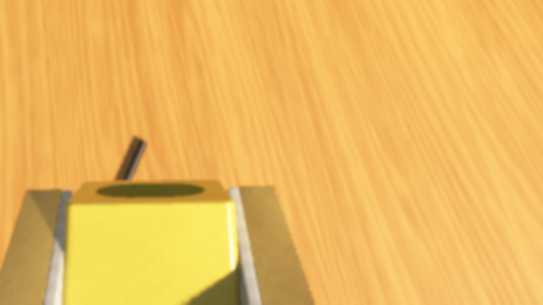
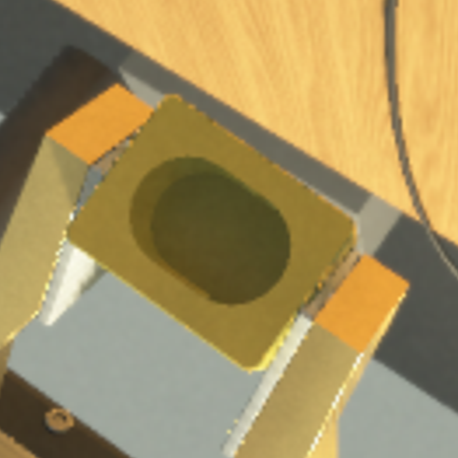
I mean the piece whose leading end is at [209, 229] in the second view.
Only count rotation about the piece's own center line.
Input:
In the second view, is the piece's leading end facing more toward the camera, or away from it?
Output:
Toward
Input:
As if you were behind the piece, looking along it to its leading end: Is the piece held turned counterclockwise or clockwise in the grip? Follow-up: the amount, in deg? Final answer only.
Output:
Counterclockwise, 1 deg
